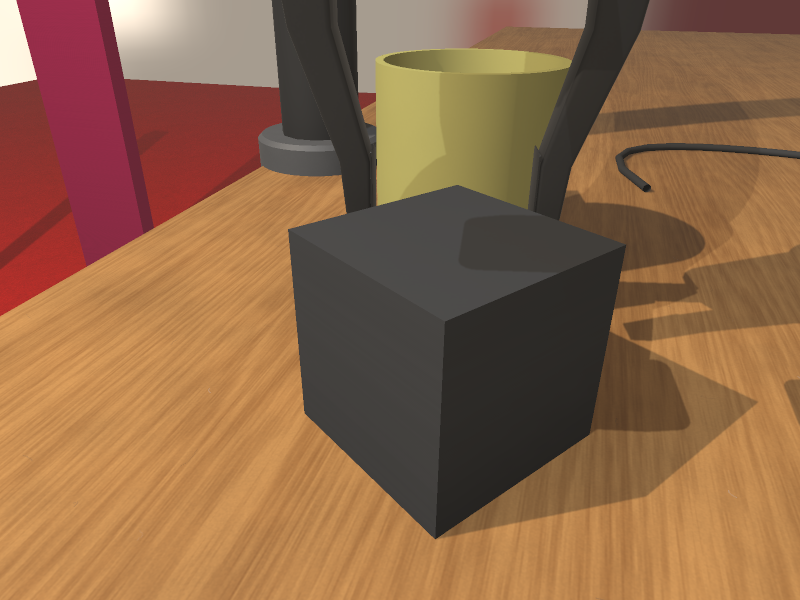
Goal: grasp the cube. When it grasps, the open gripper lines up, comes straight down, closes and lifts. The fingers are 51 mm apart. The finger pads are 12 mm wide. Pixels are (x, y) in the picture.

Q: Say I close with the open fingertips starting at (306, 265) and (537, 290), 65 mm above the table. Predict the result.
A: The fingers miss it, and close on air.
